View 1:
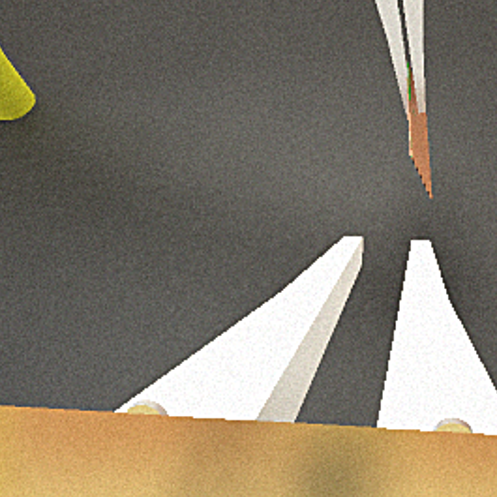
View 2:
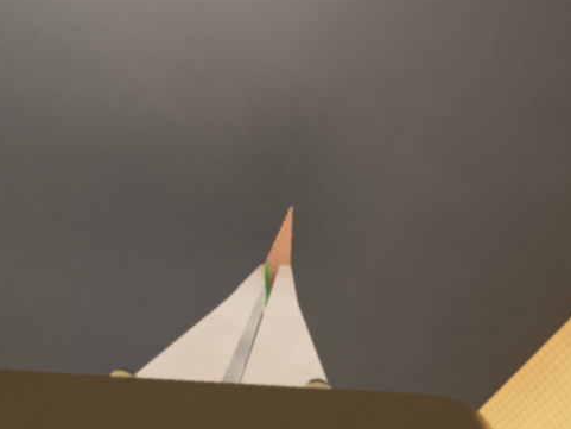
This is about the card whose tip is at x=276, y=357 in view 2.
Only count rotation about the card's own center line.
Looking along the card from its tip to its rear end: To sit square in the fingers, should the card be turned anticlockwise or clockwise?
Clockwise
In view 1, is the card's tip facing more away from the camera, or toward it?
Toward
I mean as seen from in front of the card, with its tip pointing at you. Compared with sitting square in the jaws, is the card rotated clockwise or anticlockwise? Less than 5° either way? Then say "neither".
Anticlockwise
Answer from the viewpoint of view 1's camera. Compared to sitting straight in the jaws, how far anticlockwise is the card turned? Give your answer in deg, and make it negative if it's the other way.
9
